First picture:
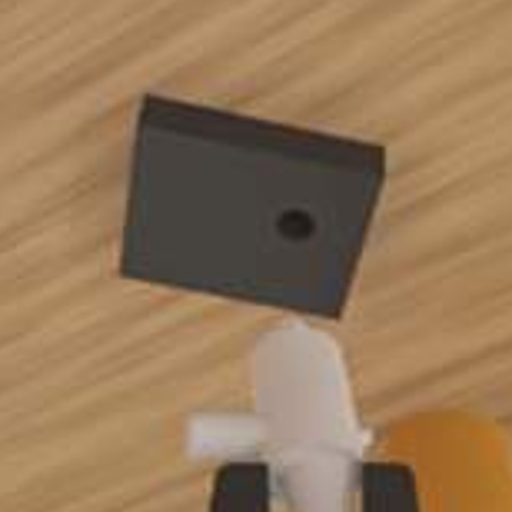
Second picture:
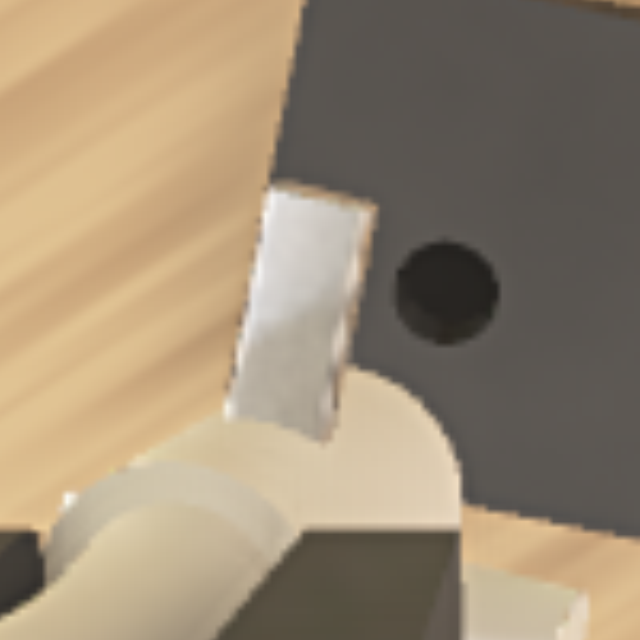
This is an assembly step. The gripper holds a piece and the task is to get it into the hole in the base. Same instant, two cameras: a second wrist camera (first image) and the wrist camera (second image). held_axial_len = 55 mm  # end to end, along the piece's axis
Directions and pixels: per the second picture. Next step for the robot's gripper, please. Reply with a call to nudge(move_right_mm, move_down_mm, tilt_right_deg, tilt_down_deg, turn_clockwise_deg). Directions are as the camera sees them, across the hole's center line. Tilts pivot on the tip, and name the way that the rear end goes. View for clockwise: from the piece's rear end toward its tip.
nudge(1.1, -3.3, 12, 1, 0)
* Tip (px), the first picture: [288, 326]
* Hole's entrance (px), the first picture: [295, 225]
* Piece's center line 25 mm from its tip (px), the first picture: [315, 473]
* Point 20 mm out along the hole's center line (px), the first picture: [284, 319]
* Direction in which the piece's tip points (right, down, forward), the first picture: [-0.15, -0.75, 0.65]
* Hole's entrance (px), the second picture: [445, 293]
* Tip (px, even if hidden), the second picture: [379, 462]
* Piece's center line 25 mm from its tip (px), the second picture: [183, 605]
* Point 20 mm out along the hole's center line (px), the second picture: [410, 370]
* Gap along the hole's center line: 24.8 mm
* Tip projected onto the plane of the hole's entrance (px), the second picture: [427, 353]
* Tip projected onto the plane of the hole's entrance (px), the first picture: [302, 207]
